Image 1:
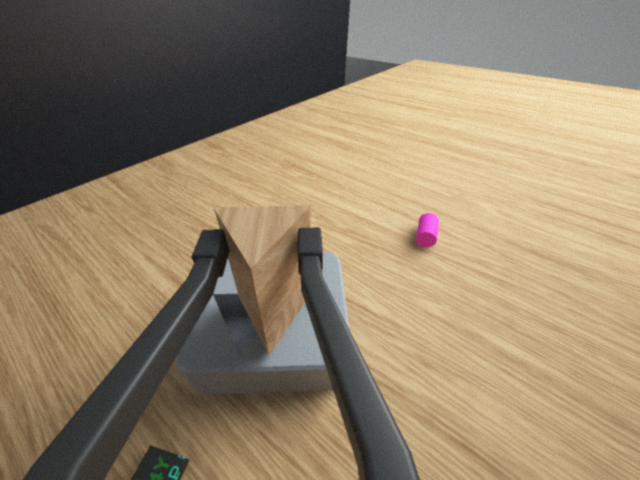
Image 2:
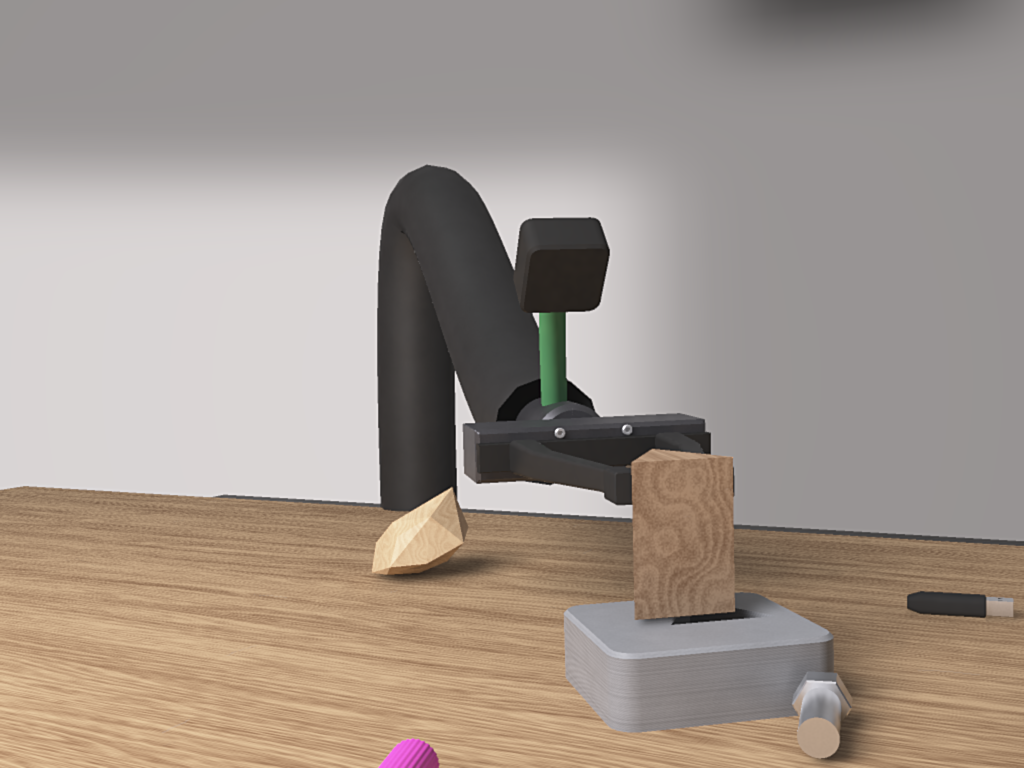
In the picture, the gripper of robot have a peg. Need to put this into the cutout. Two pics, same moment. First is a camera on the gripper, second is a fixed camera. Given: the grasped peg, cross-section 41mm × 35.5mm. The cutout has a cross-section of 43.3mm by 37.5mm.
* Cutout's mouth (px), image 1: [247, 311]
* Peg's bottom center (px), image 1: [273, 312]
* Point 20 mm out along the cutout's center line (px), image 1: [240, 289]
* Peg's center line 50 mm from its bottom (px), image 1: [262, 244]
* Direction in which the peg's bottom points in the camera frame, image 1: [0.00, 0.75, 0.66]
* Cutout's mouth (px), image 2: [711, 612]
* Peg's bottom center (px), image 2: [674, 608]
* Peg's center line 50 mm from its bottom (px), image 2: [672, 483]
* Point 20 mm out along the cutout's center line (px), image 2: [710, 563]
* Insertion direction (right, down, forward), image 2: [0.03, 1.00, 0.05]
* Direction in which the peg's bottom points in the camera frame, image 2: [0.03, 1.00, 0.06]
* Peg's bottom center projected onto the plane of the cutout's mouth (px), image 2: [674, 614]
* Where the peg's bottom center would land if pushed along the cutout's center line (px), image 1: [273, 315]
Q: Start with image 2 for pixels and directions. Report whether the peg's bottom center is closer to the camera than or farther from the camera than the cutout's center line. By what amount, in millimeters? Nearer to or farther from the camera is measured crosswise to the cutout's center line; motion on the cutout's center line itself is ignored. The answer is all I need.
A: Closer, 2.7 mm
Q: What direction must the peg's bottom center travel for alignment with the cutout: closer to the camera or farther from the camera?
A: Farther
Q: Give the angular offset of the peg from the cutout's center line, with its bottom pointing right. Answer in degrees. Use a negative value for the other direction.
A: 0
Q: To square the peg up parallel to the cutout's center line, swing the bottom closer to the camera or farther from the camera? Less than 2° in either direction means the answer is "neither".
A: neither
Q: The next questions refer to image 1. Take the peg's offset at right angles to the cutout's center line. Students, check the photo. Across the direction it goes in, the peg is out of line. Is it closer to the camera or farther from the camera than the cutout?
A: Closer
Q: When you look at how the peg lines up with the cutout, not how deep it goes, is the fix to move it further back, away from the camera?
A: Yes
